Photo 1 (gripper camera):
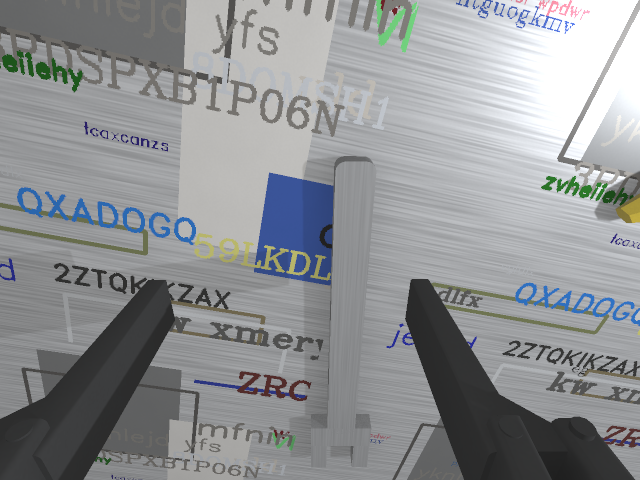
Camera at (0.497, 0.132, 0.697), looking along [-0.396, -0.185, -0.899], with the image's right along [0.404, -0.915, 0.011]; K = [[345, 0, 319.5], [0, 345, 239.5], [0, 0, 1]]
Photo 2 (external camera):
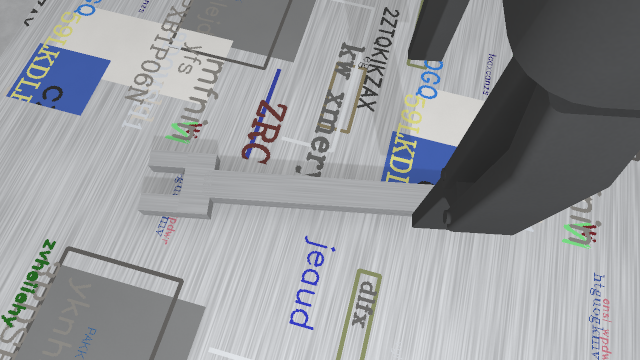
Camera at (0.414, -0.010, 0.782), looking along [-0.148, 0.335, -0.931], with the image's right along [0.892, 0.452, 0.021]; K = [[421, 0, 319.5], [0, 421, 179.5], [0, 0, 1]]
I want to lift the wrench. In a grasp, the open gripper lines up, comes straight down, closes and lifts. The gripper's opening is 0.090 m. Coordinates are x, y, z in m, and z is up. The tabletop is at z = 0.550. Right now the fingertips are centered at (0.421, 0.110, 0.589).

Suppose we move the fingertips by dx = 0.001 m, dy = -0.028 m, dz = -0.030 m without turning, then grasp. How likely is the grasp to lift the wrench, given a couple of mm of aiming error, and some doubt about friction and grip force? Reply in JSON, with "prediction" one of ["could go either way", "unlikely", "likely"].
{"prediction": "could go either way"}

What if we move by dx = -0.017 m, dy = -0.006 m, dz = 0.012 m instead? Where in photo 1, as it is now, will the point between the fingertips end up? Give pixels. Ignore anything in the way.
(285, 360)

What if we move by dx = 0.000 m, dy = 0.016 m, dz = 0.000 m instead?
(249, 286)

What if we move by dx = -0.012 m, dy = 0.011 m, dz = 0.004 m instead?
(249, 320)

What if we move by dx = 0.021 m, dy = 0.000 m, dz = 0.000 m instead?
(311, 254)
